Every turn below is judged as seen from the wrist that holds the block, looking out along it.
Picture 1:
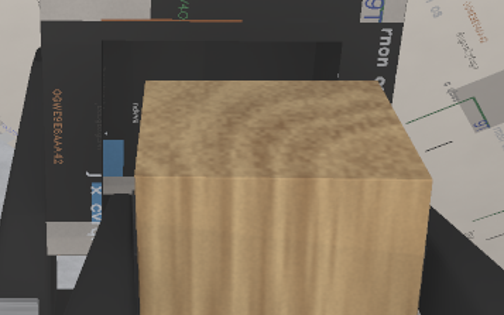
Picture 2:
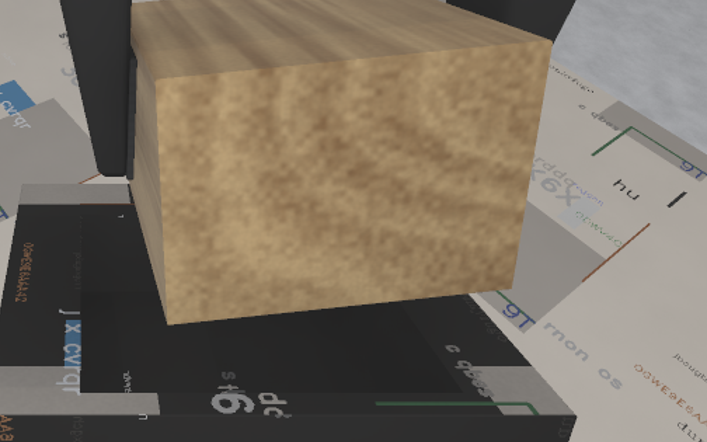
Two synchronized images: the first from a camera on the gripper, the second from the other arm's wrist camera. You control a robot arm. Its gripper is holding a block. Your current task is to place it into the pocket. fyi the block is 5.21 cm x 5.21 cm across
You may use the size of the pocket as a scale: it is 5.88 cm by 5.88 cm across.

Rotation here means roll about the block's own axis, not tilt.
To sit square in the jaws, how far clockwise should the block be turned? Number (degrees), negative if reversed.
+1
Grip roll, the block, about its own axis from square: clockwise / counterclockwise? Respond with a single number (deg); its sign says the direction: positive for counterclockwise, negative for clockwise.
+1
